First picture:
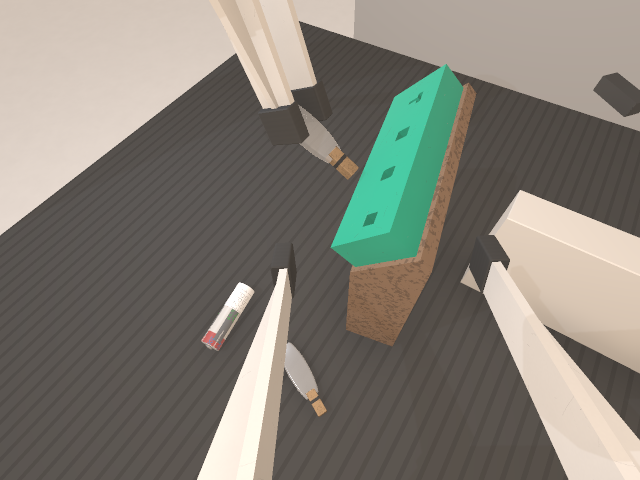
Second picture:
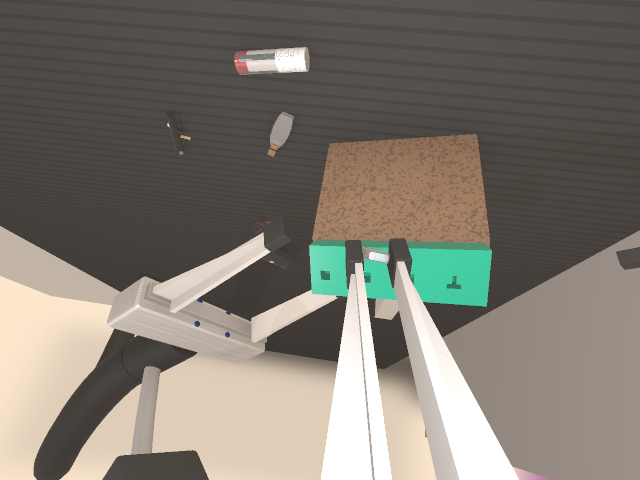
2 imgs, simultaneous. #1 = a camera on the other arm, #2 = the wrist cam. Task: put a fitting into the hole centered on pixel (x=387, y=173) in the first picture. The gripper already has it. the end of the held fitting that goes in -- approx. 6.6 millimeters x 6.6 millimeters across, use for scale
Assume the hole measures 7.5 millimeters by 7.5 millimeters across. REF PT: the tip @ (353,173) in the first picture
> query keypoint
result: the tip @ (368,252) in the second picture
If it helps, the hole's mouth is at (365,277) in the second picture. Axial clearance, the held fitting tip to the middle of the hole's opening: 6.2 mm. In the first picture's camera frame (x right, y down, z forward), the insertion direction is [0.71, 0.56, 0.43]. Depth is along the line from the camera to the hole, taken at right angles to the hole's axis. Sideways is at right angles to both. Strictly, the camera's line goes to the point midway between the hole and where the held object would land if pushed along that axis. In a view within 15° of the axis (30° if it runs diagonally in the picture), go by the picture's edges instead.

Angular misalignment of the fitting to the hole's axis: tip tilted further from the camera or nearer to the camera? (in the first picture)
nearer

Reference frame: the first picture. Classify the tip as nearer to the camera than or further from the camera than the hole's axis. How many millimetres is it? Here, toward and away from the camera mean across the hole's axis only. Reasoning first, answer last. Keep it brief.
The first picture: tip at (353,173), hole at (387,173)
The second picture: tip at (368,252), hole at (365,277)
Let g be the gap along the axis, d the offset away from the first picture's camera, and s the offset downward in the first picture
s ≈ 12.1 mm
In the first picture it looks 12.3 mm out along the axis: 0.9 g + 0.44 d - 0.02 s = 12.3
In the second picture it looks -15.9 mm out along the axis: 0.38 g - 0.82 d - 0.42 s = -15.9
Solving: g = 6.1 mm, d = 16.0 mm
So: further, 16.0 mm

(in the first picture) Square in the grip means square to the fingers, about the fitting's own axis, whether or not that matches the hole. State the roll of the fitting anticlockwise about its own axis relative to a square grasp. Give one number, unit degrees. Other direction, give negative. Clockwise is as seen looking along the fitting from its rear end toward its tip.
-13
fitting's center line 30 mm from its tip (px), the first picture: (310,134)
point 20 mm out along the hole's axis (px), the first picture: (360,145)
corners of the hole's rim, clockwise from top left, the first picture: (384,170), (395,165), (391,176), (379,181)
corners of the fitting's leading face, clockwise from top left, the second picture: (364,247), (374,249), (372,258), (362,256)
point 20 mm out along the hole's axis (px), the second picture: (361,288)
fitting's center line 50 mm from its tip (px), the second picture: (378,257)
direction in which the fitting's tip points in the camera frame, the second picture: [0.06, 0.00, 1.00]
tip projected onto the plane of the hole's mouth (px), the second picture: (369,250)
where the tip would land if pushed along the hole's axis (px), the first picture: (361,181)
